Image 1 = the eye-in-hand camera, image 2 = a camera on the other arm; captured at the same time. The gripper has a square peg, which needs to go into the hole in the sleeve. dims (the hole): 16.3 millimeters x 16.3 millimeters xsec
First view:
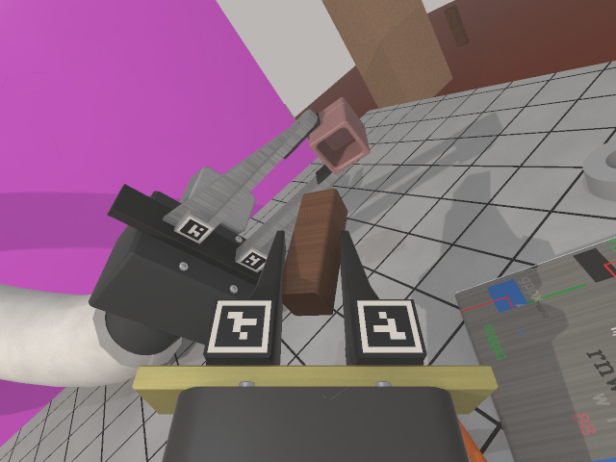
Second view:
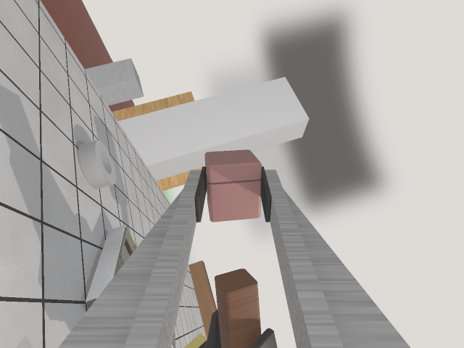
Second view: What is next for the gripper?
Tilt the square peg's back end 4° left and 11° to the far side, pivoting on its leading end. Roll it 14° counterclockwise, as seen from its back end. Move the square peg 0.7 mm left and 10.2 mm to the far side. Then guide it straight in.
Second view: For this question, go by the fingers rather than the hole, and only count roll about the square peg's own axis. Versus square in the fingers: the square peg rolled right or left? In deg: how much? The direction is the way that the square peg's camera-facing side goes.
left, 25°
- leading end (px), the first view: (325, 203)
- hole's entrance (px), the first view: (340, 149)
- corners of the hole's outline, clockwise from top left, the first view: (315, 147), (344, 127), (364, 152), (335, 169)
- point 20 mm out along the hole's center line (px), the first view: (343, 176)
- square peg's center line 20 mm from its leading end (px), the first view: (317, 241)
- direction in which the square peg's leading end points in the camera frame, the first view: [0.18, -0.78, 0.61]
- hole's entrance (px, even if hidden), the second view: (232, 208)
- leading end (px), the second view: (235, 279)
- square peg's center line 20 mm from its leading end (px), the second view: (238, 320)
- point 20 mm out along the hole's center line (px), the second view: (233, 247)
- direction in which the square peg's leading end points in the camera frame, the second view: [-0.08, -0.99, -0.15]
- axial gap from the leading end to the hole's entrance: 29.9 mm
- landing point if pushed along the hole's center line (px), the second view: (234, 220)
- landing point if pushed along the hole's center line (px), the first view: (323, 162)
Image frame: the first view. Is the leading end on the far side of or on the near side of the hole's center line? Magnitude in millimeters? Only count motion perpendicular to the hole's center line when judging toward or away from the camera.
far side, 6.0 mm
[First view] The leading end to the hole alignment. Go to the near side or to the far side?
near side
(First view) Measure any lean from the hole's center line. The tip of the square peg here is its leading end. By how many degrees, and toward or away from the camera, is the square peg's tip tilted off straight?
4 degrees, toward the camera.
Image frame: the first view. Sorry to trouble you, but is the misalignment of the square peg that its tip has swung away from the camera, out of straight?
No
